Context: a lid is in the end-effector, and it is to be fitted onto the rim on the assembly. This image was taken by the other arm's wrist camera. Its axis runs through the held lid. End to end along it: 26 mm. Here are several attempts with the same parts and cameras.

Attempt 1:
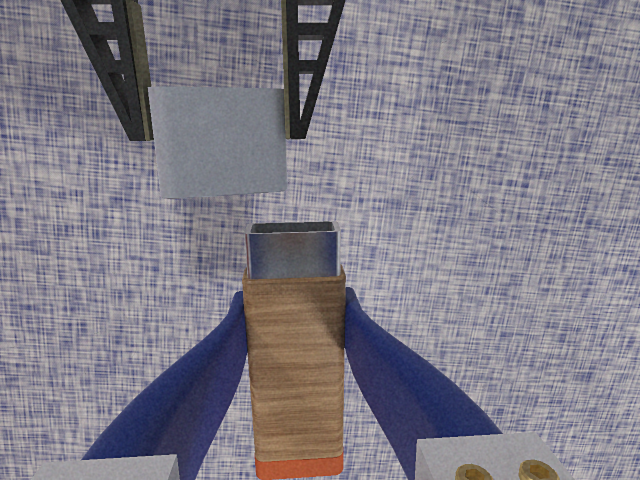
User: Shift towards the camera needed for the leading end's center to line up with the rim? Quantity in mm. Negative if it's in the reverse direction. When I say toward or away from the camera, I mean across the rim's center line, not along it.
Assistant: -1.2

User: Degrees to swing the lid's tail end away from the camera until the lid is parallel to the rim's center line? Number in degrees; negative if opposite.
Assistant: -3
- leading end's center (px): [225, 190]
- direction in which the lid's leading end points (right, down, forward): [0.01, 0.96, 0.28]
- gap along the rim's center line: 11.7 mm

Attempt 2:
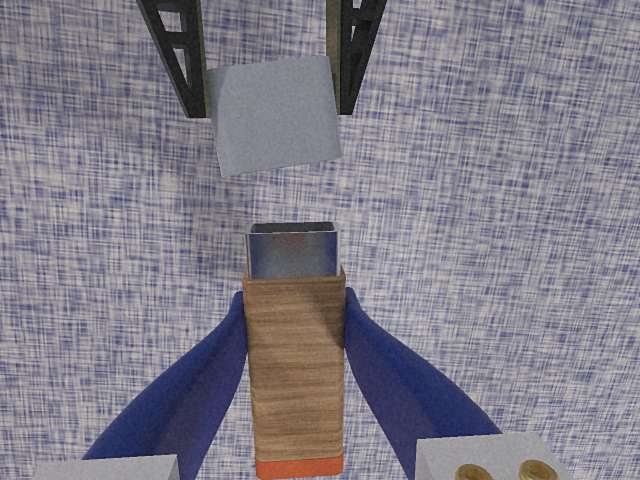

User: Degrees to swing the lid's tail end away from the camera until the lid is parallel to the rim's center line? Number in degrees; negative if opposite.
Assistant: -8

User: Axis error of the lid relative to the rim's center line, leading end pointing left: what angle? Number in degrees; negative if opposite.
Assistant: -8
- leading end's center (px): [282, 167]
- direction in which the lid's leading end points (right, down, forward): [0.15, 0.97, 0.19]
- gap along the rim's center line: 17.3 mm

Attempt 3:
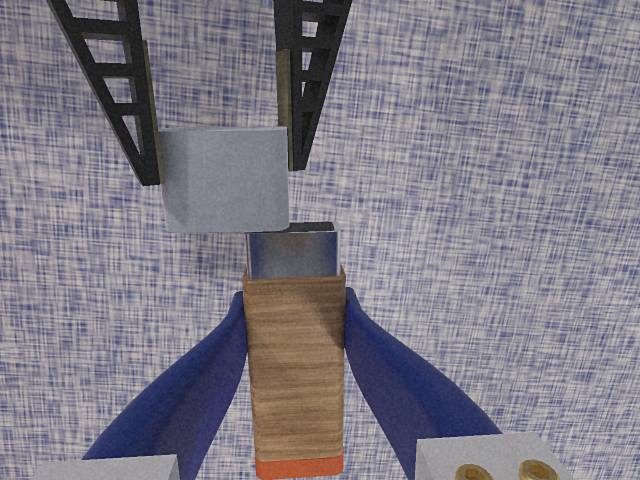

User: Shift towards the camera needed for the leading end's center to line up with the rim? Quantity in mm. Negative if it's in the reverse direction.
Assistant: -1.2

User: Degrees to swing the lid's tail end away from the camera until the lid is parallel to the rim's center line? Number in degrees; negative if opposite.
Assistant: 0

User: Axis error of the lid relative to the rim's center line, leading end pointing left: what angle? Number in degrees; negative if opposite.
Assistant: 0
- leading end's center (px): [231, 223]
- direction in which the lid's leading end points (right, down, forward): [0.01, 0.95, 0.32]
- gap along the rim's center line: 2.2 mm

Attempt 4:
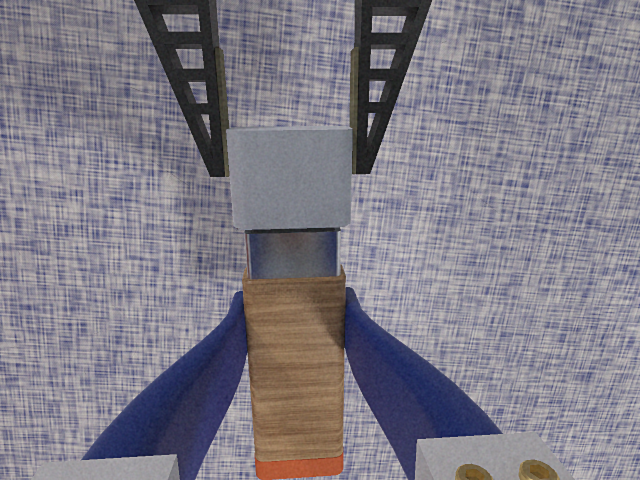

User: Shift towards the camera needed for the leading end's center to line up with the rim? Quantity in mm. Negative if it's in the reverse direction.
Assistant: 0.0

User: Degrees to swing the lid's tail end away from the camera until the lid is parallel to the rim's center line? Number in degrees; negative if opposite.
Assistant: 0

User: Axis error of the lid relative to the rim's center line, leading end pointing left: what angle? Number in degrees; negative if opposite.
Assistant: 0
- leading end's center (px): [292, 220]
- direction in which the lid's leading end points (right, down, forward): [0.01, 0.95, 0.32]
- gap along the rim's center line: 2.0 mm

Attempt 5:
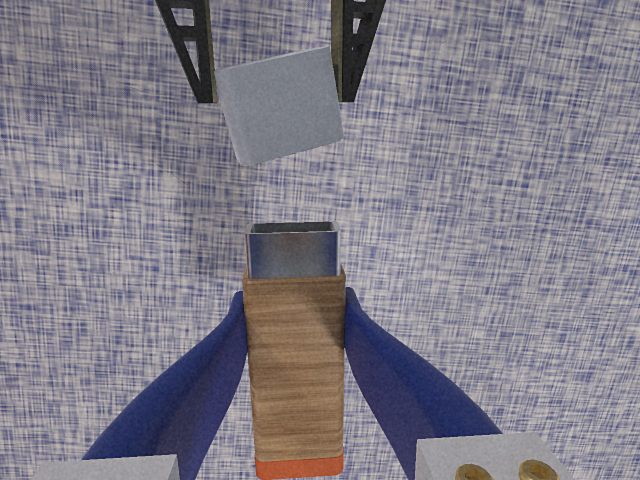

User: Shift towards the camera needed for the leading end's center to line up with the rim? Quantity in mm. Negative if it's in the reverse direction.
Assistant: 15.2

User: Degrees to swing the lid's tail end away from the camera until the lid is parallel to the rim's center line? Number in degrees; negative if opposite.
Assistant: 8

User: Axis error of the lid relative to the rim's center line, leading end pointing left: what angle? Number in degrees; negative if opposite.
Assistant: -11
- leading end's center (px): [290, 148]
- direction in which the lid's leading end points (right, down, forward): [0.18, 0.87, 0.45]
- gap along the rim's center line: 20.9 mm

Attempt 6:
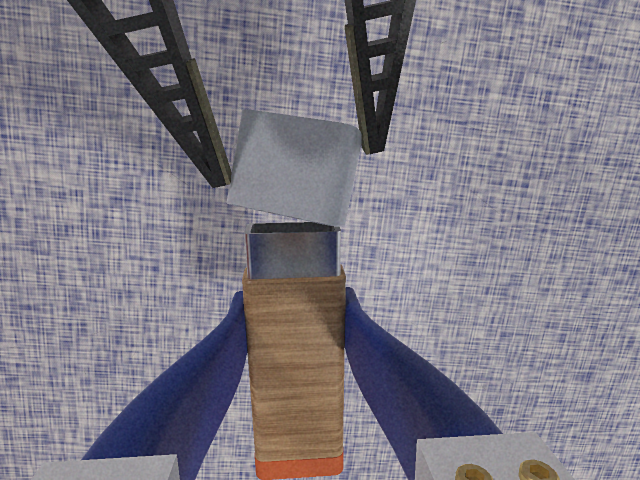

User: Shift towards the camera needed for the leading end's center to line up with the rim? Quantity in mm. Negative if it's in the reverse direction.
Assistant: -1.7

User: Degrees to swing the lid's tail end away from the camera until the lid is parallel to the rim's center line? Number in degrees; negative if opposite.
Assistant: -12

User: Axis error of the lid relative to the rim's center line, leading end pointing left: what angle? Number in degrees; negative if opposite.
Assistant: 12
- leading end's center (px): [286, 214]
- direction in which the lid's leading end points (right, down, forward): [-0.19, 0.98, 0.10]
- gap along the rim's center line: 4.3 mm

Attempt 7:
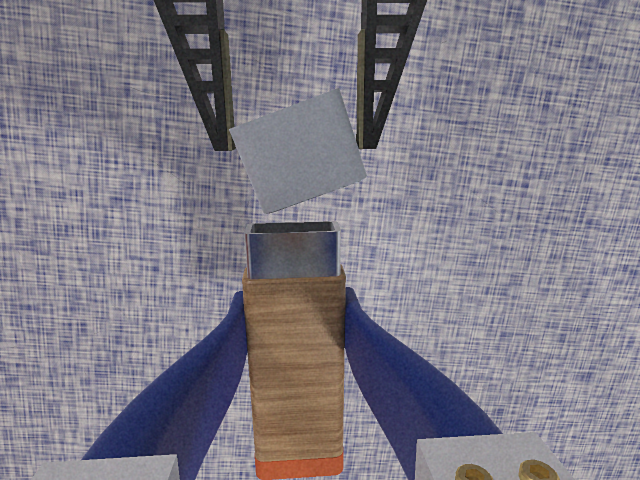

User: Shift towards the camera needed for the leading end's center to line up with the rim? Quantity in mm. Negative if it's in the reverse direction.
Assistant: 9.5

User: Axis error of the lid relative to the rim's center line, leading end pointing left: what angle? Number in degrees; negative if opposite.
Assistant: -19
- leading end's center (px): [314, 191]
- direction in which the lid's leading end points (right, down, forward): [0.33, 0.89, 0.31]
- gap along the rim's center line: 8.3 mm

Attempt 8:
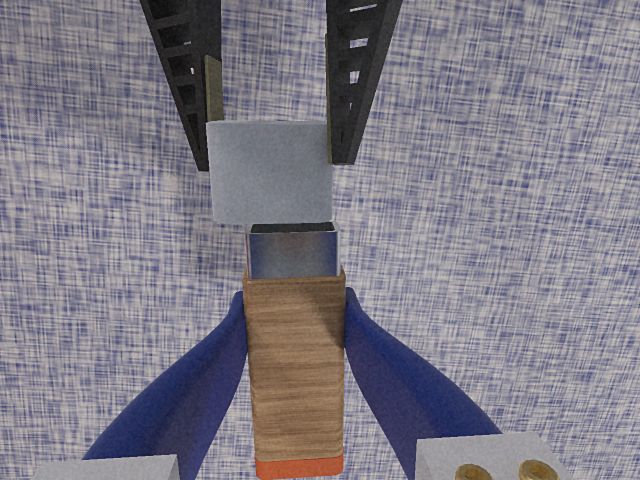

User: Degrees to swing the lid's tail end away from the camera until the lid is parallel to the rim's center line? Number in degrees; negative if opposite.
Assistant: 0

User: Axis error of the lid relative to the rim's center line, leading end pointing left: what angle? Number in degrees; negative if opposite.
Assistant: 1
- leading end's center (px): [273, 215]
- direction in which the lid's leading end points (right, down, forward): [-0.01, 0.94, 0.33]
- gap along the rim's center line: 3.6 mm
